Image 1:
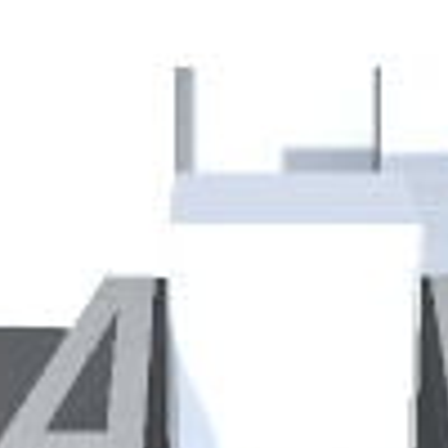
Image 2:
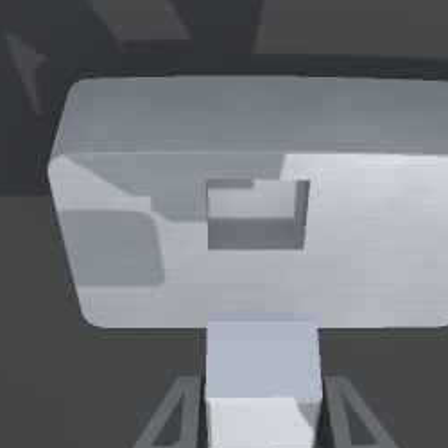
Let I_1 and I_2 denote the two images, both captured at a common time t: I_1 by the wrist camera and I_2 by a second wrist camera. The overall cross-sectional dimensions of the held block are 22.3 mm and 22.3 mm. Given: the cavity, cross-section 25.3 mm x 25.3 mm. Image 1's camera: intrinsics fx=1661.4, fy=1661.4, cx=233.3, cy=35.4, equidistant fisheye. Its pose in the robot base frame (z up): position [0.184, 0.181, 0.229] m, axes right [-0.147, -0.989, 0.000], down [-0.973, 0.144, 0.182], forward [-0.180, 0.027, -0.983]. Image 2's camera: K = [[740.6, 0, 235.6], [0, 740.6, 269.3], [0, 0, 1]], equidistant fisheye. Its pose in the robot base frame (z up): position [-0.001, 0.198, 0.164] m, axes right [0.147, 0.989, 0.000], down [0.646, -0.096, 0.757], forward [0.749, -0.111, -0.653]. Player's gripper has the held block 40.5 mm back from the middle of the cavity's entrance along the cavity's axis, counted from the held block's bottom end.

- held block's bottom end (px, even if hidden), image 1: [287, 277]
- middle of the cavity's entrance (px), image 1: [277, 168]
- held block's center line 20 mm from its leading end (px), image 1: [294, 350]
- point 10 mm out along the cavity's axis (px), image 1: [279, 190]
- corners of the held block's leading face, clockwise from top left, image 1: [183, 178], [392, 177], [387, 372], [184, 373]
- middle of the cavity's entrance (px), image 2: [257, 216]
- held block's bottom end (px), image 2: [260, 348]
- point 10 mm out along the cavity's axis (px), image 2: [257, 245]
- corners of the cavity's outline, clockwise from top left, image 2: [205, 179], [310, 179], [303, 250], [208, 250]
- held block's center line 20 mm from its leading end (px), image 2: [262, 429]
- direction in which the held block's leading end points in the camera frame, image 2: [0.00, -0.76, 0.65]
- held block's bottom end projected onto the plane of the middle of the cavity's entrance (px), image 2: [257, 215]
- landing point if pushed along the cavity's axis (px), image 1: [276, 171]
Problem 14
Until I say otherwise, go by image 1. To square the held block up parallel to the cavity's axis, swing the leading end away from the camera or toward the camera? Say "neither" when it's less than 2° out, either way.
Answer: neither
